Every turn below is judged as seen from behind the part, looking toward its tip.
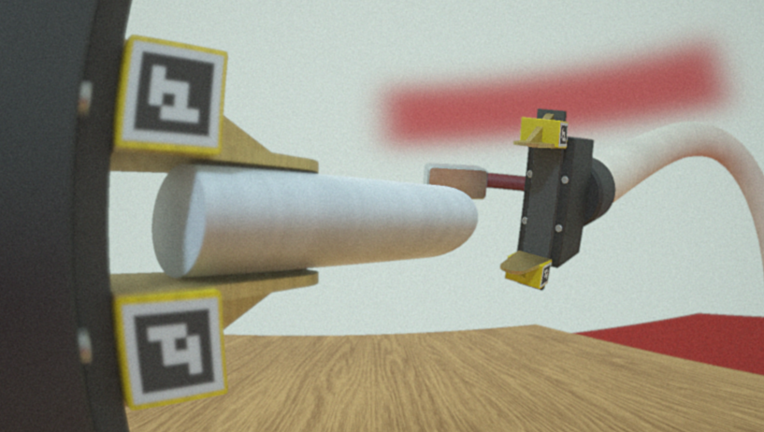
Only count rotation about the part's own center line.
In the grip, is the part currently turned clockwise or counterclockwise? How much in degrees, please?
7° counterclockwise
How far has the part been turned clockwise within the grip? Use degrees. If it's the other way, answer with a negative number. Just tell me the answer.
-7
